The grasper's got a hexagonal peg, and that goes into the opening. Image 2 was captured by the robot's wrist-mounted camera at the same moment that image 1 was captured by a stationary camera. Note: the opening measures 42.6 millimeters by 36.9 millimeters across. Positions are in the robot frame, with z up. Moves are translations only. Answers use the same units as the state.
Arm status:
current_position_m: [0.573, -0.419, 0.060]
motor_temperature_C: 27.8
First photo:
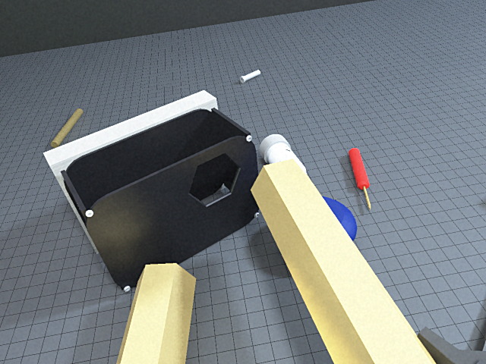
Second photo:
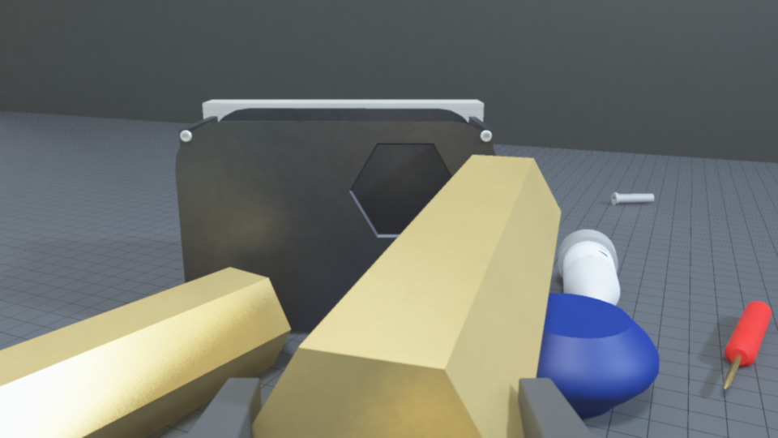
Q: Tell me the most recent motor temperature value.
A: 27.8 C
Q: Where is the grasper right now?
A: [0.573, -0.419, 0.060]
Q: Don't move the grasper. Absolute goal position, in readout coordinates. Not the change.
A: [0.573, -0.419, 0.060]
